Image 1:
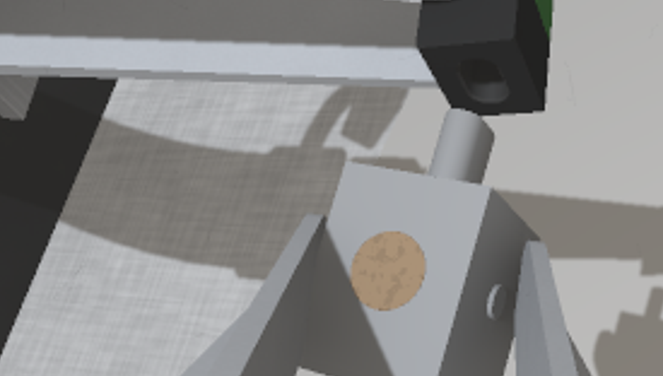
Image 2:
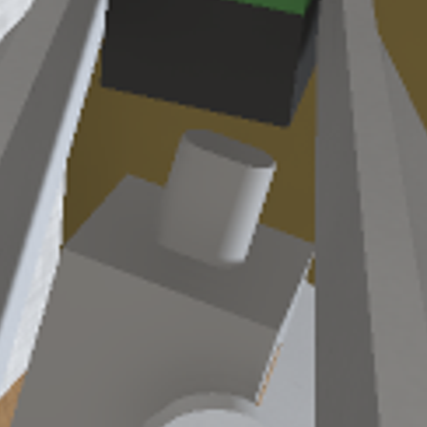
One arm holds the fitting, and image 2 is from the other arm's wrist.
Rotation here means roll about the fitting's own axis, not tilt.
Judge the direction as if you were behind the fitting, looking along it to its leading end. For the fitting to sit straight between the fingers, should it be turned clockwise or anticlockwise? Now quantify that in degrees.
clockwise, 24°
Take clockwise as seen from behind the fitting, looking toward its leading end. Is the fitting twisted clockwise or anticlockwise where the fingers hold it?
anticlockwise
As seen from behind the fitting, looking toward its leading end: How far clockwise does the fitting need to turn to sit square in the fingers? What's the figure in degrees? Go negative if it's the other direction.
+24
